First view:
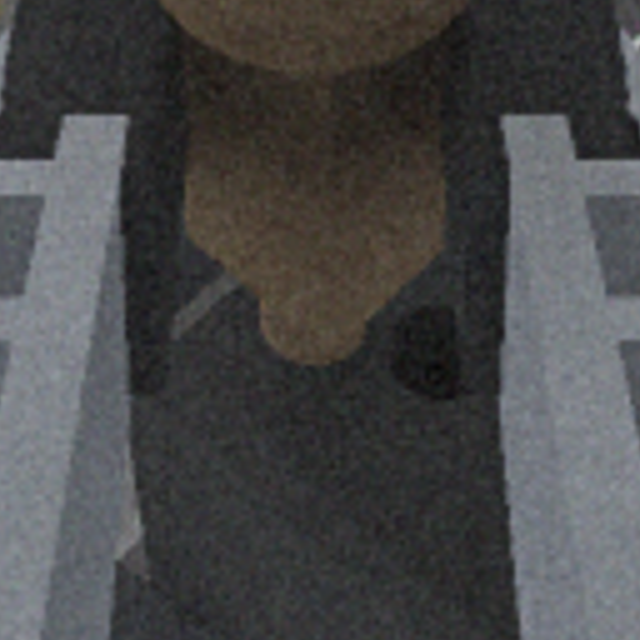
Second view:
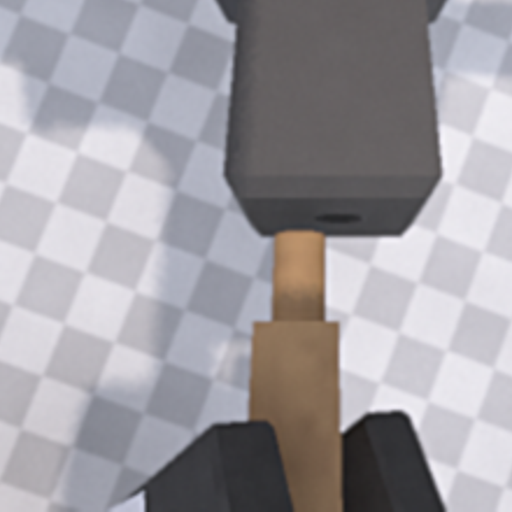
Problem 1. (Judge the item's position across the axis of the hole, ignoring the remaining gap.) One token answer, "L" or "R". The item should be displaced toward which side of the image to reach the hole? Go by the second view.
R
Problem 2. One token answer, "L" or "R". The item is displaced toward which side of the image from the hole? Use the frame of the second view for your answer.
L
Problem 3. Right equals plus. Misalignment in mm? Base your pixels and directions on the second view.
-4.0 mm
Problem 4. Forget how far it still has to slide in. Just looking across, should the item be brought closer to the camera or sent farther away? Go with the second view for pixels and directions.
farther away
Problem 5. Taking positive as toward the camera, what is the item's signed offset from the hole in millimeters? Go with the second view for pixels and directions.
+4.7 mm
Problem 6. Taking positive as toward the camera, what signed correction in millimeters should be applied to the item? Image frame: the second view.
-4.7 mm
